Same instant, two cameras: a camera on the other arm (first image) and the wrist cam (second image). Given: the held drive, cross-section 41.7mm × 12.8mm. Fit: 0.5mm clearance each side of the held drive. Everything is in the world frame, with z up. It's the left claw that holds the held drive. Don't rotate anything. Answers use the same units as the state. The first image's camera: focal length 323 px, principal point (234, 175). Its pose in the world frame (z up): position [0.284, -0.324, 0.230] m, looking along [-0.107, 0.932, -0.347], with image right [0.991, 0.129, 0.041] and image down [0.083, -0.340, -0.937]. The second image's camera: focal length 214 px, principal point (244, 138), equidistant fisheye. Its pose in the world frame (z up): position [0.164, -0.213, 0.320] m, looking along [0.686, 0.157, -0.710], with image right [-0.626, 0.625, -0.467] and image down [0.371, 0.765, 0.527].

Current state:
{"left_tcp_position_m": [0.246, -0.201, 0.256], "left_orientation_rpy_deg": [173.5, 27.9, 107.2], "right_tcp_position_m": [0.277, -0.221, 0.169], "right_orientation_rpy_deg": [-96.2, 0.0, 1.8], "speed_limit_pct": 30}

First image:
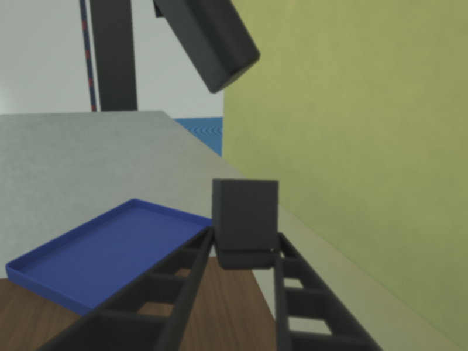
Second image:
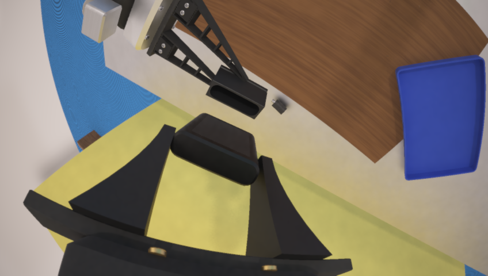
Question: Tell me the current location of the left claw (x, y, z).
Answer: [0.246, -0.201, 0.256]

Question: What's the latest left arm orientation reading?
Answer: [173.5, 27.9, 107.2]
